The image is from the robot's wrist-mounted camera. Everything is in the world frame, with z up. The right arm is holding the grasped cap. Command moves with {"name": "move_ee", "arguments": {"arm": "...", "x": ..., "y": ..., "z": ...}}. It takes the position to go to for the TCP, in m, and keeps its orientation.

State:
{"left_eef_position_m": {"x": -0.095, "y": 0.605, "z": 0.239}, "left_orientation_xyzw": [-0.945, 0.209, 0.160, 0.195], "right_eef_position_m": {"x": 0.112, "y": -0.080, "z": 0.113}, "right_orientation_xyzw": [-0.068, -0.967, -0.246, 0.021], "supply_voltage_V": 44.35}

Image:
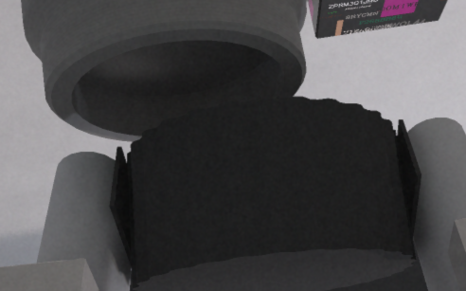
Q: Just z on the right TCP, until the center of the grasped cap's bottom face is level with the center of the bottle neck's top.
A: {"name": "move_ee", "arguments": {"arm": "right", "x": 0.112, "y": -0.080, "z": 0.102}}
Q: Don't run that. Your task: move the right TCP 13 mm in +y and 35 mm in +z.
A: {"name": "move_ee", "arguments": {"arm": "right", "x": 0.112, "y": -0.067, "z": 0.148}}
